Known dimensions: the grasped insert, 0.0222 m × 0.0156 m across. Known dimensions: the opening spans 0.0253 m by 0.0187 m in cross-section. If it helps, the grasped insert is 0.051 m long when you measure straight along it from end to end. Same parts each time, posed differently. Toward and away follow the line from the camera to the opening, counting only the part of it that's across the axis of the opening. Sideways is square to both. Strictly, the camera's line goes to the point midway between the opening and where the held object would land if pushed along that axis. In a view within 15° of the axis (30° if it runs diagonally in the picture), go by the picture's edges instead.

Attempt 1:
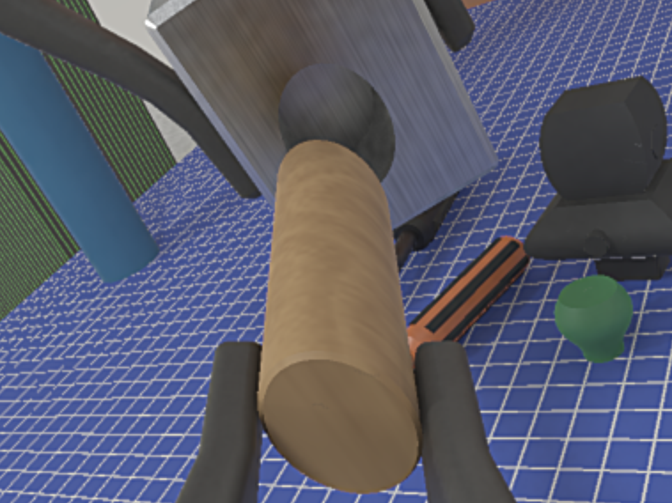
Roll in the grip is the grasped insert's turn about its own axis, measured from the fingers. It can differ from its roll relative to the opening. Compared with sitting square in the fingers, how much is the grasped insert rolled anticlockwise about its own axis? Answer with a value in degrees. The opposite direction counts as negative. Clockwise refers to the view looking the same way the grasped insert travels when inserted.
30
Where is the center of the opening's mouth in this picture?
(338, 133)
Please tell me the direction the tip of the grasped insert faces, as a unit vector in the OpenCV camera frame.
[-0.01, -0.63, 0.77]
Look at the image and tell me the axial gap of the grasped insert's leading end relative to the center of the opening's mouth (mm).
20.6 mm

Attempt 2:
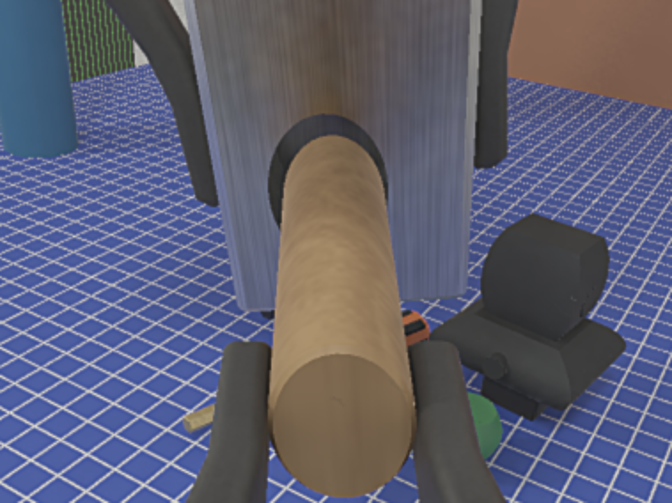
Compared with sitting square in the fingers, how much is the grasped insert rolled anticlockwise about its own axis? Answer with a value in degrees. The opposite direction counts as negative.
5
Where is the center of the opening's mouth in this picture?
(328, 192)
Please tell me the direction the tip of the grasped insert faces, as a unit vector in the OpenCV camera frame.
[-0.01, -0.63, 0.77]
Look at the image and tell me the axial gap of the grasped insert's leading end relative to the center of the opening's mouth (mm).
1.3 mm

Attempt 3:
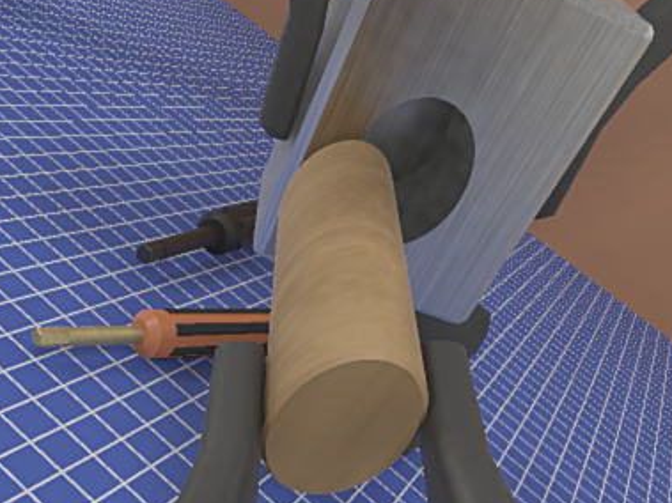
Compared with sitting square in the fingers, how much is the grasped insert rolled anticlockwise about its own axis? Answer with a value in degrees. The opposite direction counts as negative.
-30
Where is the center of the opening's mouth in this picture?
(407, 176)
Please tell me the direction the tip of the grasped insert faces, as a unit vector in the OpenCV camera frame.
[-0.01, -0.63, 0.77]
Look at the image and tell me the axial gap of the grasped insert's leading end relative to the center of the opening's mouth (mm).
0.4 mm

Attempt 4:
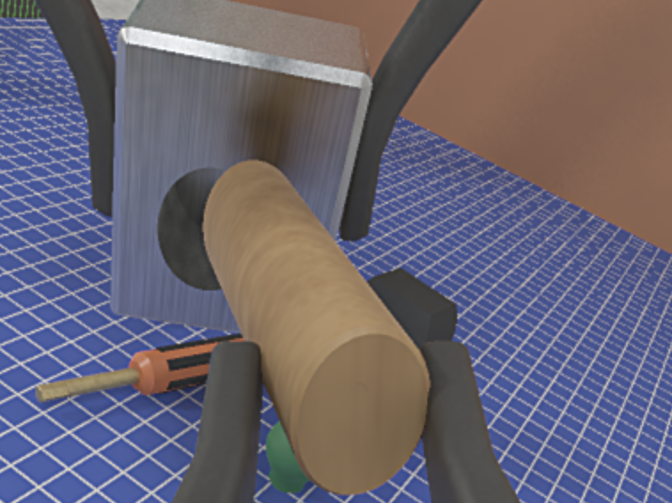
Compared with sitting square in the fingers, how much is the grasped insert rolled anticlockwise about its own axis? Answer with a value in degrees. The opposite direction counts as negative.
1
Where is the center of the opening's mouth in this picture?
(210, 232)
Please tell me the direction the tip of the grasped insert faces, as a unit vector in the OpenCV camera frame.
[-0.30, -0.53, 0.79]
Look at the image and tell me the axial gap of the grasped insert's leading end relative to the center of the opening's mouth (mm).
15.1 mm

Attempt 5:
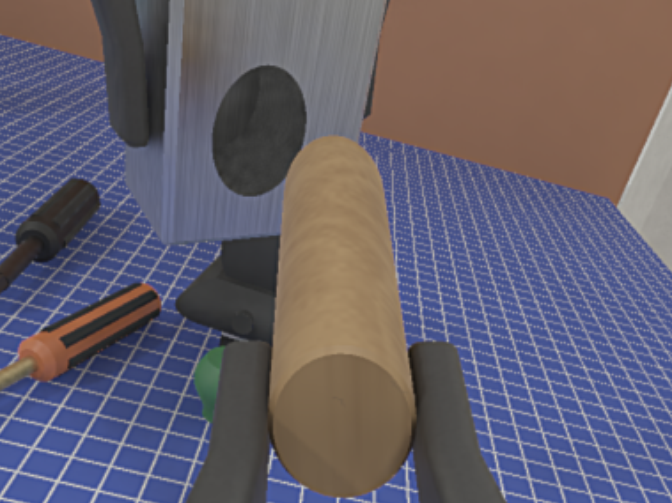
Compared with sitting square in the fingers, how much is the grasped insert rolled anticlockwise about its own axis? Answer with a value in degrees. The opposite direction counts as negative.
3
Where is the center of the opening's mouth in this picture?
(260, 134)
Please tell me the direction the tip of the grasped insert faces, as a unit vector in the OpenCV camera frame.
[-0.01, -0.63, 0.77]
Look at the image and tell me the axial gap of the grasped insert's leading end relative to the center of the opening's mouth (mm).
30.8 mm

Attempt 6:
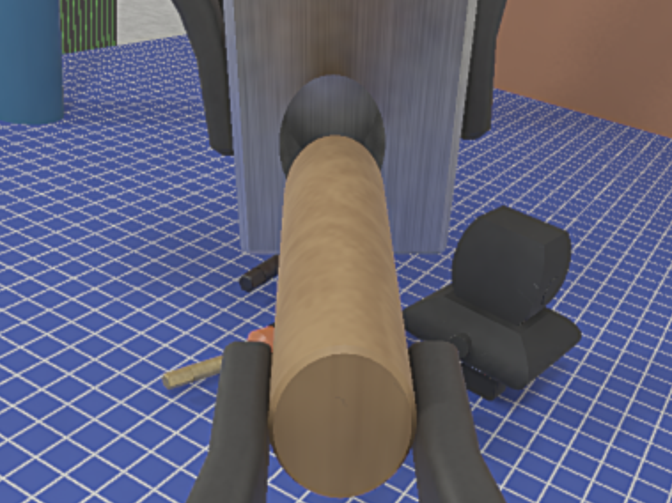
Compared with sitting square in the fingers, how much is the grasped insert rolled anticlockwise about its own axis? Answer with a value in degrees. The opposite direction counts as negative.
0
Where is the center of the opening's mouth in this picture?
(332, 147)
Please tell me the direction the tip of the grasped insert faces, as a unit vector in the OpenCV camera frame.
[-0.01, -0.63, 0.77]
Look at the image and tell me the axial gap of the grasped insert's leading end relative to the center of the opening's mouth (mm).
20.4 mm

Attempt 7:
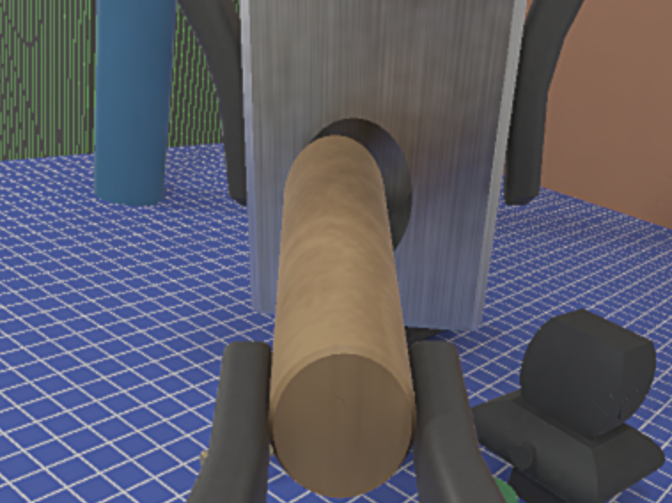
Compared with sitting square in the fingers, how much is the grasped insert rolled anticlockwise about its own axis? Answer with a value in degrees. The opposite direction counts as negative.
0
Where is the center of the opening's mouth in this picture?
(352, 199)
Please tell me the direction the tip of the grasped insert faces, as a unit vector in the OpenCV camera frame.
[-0.01, -0.63, 0.77]
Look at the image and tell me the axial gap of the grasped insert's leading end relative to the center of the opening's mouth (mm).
2.6 mm

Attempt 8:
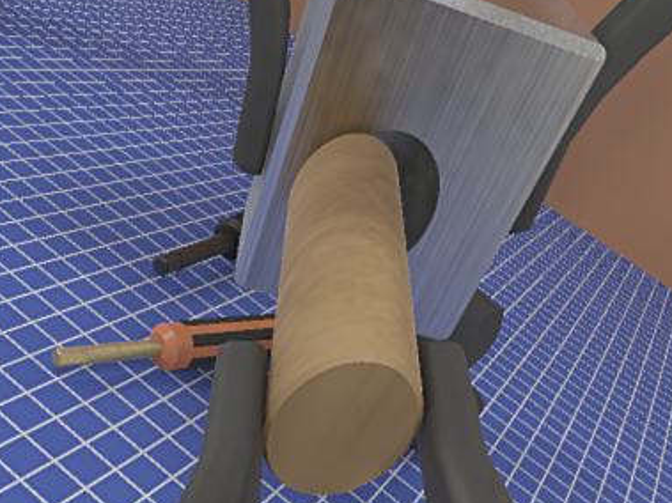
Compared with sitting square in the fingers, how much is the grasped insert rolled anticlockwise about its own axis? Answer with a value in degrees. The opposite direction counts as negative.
-24
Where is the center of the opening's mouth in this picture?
(375, 205)
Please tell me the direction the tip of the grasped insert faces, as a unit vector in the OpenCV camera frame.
[0.02, -0.65, 0.76]
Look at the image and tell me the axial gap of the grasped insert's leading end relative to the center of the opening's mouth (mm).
0.3 mm
